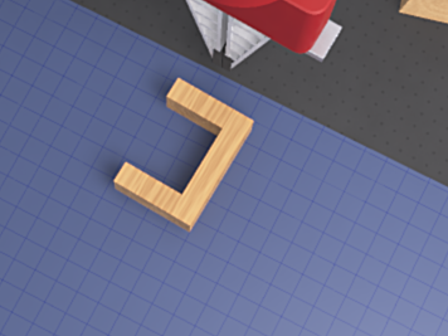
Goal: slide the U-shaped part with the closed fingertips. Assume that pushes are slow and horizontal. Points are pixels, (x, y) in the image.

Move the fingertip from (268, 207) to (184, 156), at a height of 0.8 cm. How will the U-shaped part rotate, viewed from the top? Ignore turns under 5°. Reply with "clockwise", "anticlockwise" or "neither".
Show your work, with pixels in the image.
In the image, it goes mostly left.
The center of mass is at (192, 160).
The push's line passes through the center of mass.
Pushing left, through the center of mass, slides it with almost no turn.
Answer: neither
